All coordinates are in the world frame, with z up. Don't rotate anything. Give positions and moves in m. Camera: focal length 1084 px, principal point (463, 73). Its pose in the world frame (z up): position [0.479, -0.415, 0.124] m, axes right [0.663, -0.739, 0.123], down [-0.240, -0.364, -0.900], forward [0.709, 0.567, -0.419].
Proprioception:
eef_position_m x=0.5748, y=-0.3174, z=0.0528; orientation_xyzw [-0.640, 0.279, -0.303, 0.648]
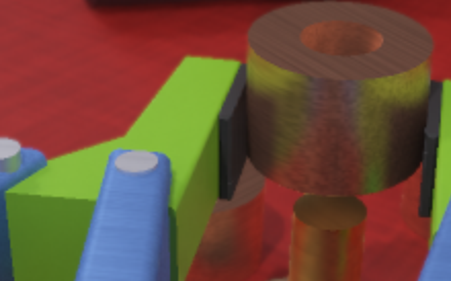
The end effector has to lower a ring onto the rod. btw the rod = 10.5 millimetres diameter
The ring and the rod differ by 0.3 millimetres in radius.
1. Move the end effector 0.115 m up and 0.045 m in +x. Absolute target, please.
x=0.6198, y=-0.3174, z=0.1678

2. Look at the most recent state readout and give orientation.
[-0.640, 0.279, -0.303, 0.648]
